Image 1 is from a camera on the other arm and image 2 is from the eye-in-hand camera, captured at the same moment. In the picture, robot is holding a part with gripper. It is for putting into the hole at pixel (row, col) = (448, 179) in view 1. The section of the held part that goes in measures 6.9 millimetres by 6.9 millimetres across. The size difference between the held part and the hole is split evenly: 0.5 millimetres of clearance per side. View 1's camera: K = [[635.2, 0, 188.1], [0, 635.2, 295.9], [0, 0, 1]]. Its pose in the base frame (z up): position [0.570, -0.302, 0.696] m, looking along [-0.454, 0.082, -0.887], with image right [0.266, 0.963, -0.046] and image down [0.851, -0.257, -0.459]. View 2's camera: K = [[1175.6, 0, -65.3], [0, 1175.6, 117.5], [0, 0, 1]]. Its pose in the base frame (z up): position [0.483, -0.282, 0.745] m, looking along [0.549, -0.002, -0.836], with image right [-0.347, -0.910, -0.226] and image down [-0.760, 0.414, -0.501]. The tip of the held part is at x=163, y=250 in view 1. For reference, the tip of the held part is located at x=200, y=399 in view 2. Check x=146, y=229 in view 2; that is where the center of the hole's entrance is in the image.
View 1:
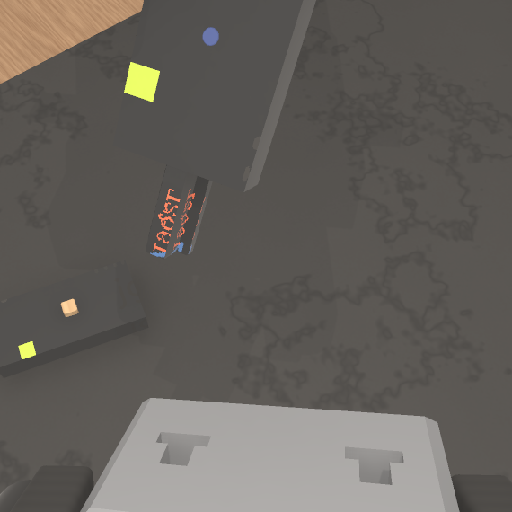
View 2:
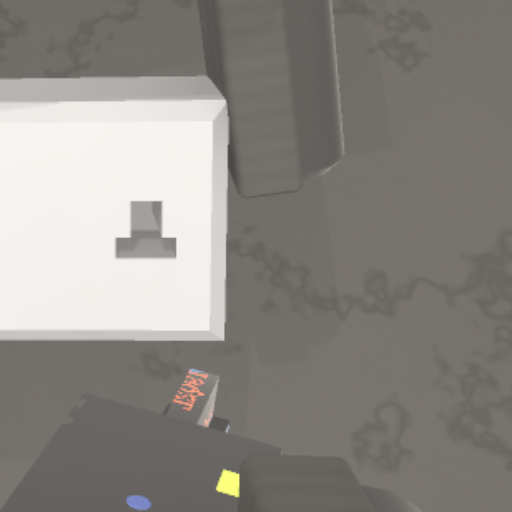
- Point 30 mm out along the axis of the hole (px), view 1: x=165, y=252
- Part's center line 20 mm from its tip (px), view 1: x=198, y=117
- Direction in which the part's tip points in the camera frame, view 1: [-0.26, 0.88, 0.40]
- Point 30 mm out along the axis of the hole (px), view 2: x=171, y=309
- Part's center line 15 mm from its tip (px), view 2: x=171, y=460
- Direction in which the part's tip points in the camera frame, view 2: [0.40, -0.19, 0.90]
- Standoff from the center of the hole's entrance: 26.7 mm
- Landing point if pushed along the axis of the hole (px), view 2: x=173, y=314
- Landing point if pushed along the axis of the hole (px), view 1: x=174, y=406
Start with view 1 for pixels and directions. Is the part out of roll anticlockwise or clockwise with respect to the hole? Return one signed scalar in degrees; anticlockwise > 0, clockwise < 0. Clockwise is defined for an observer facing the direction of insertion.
-8
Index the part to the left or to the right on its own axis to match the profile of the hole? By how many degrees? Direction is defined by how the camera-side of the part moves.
8 degrees right
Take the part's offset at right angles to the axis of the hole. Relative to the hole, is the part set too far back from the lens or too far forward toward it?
Too far back from the lens, 12.2 mm.
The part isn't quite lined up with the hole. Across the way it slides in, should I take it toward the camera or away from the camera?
toward
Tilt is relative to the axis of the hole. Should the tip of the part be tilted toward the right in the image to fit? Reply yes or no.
yes
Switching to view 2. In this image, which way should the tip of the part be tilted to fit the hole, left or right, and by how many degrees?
Left, 18 degrees
